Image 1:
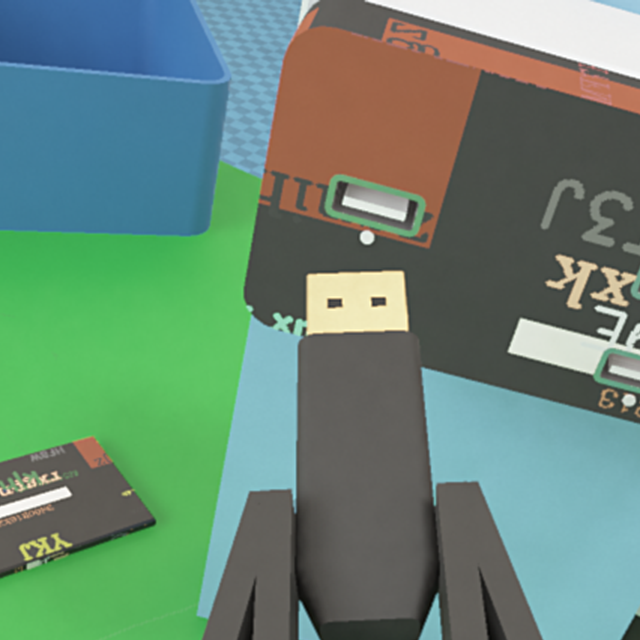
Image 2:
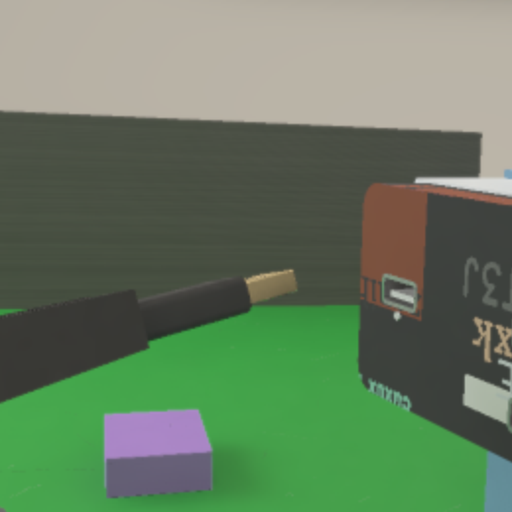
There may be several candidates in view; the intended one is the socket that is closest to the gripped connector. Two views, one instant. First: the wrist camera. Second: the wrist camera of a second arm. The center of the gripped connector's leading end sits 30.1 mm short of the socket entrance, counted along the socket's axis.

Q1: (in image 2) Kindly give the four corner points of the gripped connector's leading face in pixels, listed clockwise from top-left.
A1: x=261, y=274, x=293, y=269, x=298, y=290, x=265, y=295
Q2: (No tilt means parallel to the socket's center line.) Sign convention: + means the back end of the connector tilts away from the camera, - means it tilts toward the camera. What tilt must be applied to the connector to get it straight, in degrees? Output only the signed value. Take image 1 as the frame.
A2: -8
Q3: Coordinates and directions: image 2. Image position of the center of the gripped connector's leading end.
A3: x=279, y=282
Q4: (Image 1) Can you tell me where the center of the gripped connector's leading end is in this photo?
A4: x=356, y=285
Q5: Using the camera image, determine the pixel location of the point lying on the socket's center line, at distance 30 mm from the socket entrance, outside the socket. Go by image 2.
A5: x=278, y=302
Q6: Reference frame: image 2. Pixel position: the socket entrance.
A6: x=398, y=292
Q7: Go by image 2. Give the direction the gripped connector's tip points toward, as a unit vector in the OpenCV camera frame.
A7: [0.68, -0.22, 0.70]
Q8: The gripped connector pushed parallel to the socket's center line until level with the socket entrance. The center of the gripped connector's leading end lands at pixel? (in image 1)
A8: x=383, y=180
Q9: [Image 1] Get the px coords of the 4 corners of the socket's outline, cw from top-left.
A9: x=337, y=179, x=419, y=201, x=411, y=231, x=330, y=209
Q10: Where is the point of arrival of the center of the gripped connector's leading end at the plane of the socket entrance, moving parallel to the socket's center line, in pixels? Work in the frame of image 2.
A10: x=400, y=274
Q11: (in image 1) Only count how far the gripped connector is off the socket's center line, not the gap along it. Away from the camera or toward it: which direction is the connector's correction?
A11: Away from the camera.
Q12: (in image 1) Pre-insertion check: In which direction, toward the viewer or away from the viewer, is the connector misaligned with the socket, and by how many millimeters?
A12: Toward the viewer, 4 mm
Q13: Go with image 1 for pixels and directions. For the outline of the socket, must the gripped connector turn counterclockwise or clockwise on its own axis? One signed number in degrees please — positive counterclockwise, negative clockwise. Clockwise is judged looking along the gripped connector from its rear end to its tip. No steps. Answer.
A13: -13
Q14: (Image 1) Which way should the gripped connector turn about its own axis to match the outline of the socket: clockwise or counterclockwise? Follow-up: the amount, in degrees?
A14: clockwise, 13°
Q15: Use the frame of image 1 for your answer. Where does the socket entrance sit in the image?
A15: x=375, y=205
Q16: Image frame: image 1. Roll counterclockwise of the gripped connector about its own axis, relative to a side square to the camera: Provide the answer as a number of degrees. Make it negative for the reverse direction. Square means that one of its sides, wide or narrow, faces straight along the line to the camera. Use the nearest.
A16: 0
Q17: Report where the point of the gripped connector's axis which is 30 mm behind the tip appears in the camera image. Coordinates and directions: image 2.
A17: x=150, y=318
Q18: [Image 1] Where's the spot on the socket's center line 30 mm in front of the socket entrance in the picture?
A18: x=347, y=312
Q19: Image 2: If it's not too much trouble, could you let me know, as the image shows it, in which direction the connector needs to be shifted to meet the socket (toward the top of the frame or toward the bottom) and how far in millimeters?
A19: Toward the bottom of the frame, 4 mm
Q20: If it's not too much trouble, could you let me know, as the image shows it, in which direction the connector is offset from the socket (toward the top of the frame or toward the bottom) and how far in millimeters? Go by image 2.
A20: Toward the top of the frame, 4 mm
